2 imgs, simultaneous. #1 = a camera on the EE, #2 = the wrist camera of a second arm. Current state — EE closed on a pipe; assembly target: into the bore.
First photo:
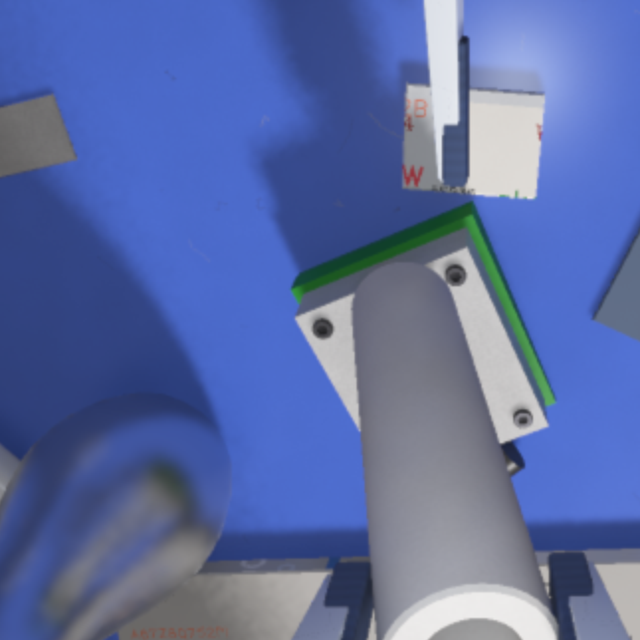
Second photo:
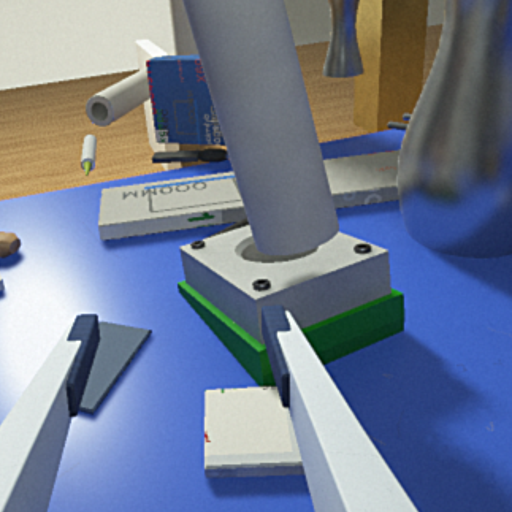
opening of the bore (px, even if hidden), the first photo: (419, 383)
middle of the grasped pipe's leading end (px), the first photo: (403, 310)
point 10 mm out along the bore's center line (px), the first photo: (417, 402)
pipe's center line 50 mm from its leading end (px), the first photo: (423, 413)
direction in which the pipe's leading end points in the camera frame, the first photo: [-0.15, -0.48, 0.87]
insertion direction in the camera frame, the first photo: [-0.01, -0.50, 0.87]
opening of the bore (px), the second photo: (278, 244)
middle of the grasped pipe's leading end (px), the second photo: (296, 235)
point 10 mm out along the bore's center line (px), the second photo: (275, 218)
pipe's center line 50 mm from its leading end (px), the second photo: (251, 70)
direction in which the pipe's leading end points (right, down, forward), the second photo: [0.30, 0.91, 0.29]
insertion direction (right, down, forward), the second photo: [0.17, 0.94, 0.29]
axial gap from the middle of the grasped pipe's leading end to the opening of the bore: 12.9 mm
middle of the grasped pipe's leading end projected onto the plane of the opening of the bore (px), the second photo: (301, 275)
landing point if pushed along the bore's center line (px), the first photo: (406, 289)

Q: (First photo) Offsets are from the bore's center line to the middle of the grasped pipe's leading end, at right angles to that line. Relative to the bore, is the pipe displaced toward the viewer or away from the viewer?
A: Toward the viewer

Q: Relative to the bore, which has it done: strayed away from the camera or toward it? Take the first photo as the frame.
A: toward

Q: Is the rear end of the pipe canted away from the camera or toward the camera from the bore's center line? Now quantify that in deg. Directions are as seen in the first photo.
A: toward, 2°

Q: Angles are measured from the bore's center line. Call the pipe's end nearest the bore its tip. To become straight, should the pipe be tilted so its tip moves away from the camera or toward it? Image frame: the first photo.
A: It should be tilted so its tip moves toward the camera.

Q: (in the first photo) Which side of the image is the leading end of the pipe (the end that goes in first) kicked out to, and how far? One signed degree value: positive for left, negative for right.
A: 8°
